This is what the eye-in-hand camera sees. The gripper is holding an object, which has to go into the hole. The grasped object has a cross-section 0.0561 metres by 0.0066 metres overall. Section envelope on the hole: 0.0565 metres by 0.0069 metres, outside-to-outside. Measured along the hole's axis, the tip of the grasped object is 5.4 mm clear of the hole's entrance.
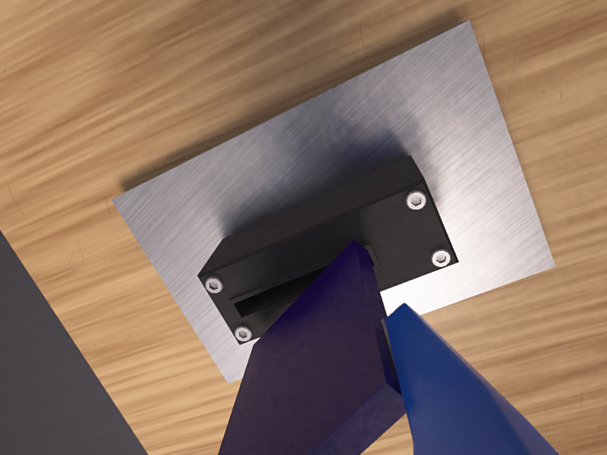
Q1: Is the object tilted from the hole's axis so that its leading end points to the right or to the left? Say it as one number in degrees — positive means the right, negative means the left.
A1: -1
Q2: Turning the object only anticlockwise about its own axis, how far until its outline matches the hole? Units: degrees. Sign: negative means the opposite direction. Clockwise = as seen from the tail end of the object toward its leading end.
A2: -23
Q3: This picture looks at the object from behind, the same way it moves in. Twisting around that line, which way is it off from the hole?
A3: Counterclockwise.
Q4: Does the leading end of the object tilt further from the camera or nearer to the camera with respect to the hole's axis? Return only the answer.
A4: further
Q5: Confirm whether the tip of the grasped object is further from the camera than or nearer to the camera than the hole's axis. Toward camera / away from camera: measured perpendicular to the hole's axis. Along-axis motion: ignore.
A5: further
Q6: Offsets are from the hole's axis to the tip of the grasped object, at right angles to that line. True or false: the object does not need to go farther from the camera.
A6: True
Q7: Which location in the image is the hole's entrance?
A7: [301, 285]
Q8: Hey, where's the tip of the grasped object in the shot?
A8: [308, 299]
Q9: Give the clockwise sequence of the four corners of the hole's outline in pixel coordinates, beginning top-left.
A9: [233, 303], [367, 249], [374, 265], [241, 317]
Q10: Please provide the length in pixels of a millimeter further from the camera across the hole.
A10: 2.4
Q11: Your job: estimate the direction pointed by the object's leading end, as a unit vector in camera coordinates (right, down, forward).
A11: [0.05, -0.23, 0.97]
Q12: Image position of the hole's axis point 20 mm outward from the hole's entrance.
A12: [295, 312]
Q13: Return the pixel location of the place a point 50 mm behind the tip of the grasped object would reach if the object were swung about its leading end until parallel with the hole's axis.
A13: [292, 391]
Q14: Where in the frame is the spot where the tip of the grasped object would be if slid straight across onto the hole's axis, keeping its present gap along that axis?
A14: [300, 292]
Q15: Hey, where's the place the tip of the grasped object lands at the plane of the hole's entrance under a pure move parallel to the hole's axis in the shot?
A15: [309, 292]
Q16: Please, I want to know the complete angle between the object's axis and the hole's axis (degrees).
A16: 8 degrees
